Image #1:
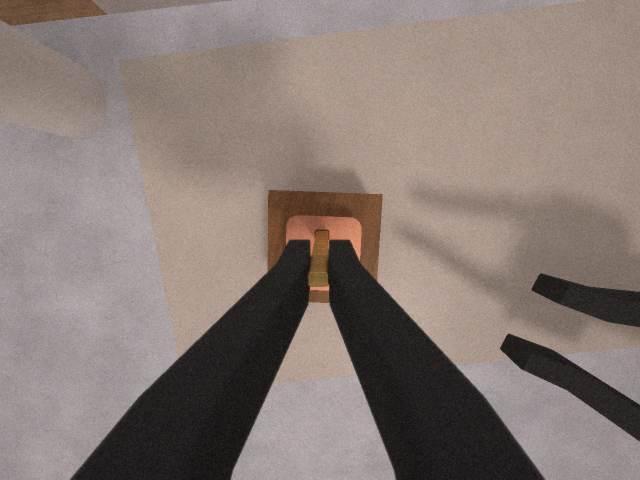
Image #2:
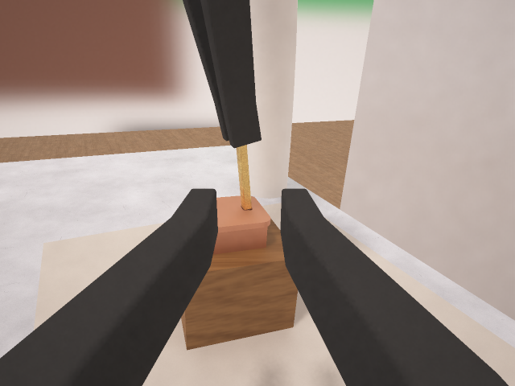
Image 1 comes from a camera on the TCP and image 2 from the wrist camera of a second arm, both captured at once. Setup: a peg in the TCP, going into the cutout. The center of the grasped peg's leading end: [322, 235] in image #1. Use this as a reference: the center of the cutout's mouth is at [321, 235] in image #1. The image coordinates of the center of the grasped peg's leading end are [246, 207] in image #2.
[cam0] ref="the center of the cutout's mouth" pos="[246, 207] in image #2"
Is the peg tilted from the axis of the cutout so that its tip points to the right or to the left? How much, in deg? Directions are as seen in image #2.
6° right
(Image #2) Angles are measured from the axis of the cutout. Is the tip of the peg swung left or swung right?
It's swung right.
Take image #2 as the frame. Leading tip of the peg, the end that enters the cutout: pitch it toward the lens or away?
Toward the lens
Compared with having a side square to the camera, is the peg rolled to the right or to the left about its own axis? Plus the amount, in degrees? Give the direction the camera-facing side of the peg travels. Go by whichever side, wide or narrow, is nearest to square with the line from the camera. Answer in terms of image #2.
Can't tell exactly from this view: somewhere between 13° left and 30° right. A closer look or another angle would help.
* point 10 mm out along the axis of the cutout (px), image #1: [321, 237]
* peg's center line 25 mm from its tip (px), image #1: [321, 245]
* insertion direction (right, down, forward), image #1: [0.01, -0.14, 0.99]
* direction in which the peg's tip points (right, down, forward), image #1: [0.01, -0.26, 0.97]
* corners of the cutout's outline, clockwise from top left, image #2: [240, 205], [249, 204], [252, 209], [243, 210]
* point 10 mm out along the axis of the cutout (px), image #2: [247, 194]
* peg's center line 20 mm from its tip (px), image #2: [244, 181]
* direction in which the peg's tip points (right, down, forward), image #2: [0.06, 0.90, 0.43]
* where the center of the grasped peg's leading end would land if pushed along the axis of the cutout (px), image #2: [246, 207]
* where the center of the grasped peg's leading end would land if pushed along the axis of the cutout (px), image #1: [322, 235]
